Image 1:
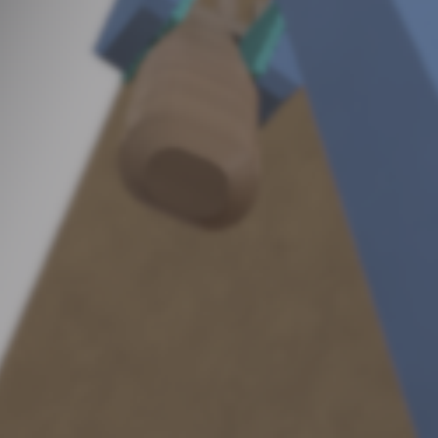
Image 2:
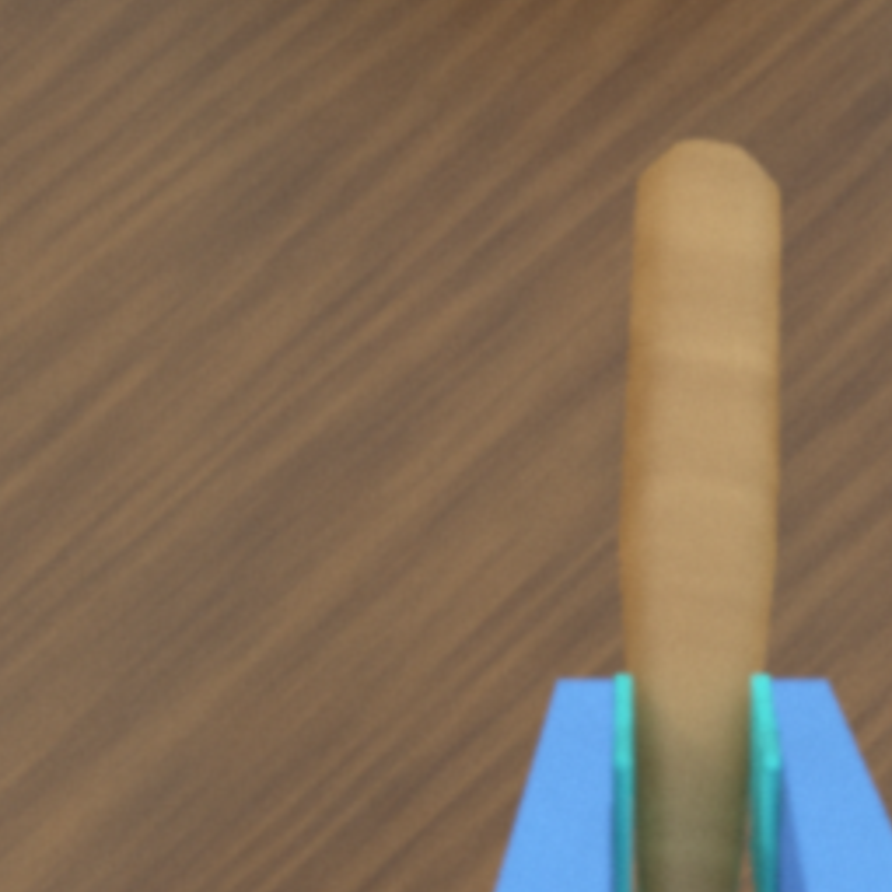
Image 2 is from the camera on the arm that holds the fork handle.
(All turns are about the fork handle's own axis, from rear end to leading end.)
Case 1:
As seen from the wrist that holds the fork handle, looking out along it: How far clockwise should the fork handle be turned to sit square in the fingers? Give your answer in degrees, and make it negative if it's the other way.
-11.4
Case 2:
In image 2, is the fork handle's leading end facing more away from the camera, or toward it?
away
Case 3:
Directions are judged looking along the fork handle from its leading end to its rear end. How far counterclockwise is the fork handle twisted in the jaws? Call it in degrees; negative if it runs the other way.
11.4
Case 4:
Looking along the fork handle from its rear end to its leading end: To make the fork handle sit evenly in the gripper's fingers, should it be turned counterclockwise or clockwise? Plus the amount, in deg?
counterclockwise, 11.4°
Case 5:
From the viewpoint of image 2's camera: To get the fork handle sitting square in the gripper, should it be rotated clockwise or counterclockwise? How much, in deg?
counterclockwise, 11.4°
